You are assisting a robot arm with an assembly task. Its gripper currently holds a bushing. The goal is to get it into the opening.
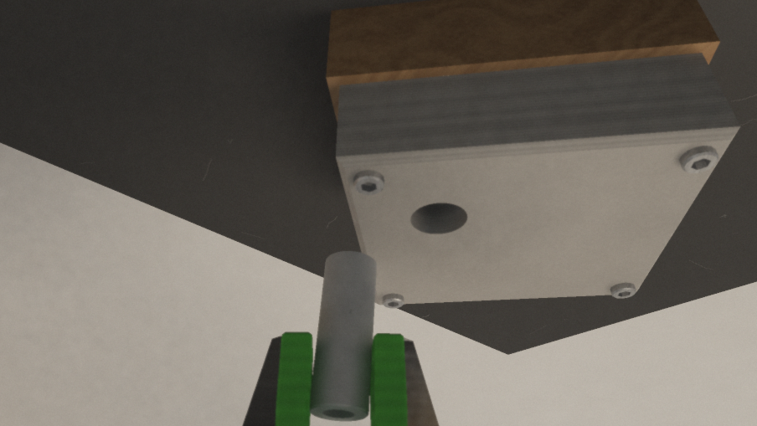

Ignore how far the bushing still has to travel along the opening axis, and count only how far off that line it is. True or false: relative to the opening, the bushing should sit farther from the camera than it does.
True

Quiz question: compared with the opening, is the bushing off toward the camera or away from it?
Toward it

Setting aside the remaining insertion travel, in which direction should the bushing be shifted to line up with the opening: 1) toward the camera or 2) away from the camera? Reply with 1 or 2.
2

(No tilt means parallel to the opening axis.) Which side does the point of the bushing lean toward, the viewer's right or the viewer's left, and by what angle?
The viewer's right, 3°

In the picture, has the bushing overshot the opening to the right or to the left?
It has overshot to the left.

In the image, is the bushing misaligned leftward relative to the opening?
Yes

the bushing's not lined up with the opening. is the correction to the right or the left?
to the right
